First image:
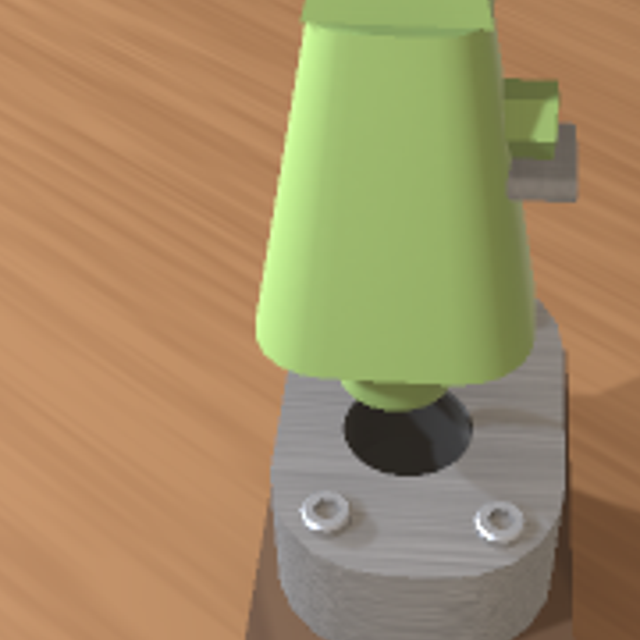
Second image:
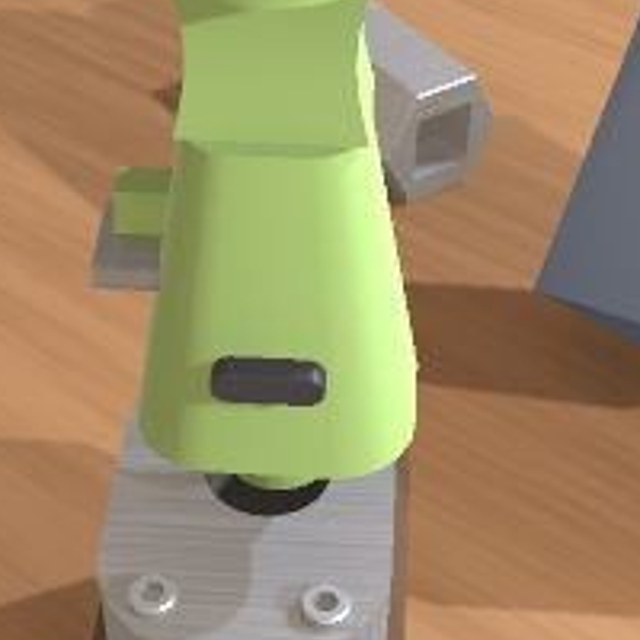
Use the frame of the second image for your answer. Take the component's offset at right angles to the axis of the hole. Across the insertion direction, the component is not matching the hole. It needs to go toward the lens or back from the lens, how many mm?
Back from the lens, 2.0 mm.

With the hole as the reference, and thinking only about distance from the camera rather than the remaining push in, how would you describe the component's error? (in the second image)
Closer to the camera than the target

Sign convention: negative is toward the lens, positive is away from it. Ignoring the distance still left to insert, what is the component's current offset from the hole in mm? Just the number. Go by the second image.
-2.0

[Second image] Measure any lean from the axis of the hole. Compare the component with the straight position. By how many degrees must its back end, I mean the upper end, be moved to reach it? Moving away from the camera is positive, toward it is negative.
+4.1°

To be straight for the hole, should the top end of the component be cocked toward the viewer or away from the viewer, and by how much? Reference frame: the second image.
Away from the viewer, 4.1°

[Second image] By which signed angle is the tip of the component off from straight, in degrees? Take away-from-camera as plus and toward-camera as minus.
+4.1°

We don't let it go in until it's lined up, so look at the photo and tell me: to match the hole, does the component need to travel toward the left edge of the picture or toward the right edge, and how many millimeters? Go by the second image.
Toward the left edge, 1.0 mm

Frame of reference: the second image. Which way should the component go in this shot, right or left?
It should go left.

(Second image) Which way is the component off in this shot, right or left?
It's off to the right.
